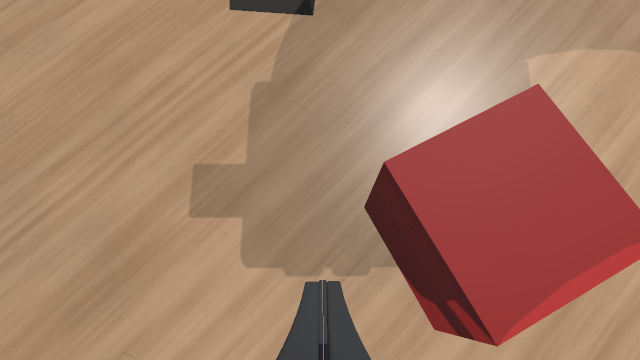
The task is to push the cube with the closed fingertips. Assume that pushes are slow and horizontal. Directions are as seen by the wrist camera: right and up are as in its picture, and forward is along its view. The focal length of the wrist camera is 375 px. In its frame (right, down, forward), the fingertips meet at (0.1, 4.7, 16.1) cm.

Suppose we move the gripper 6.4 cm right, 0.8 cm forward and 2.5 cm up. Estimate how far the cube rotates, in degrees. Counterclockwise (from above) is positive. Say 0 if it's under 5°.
0

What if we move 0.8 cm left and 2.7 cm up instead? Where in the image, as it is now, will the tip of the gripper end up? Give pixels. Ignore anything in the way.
(304, 226)

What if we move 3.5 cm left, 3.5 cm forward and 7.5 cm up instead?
(254, 126)
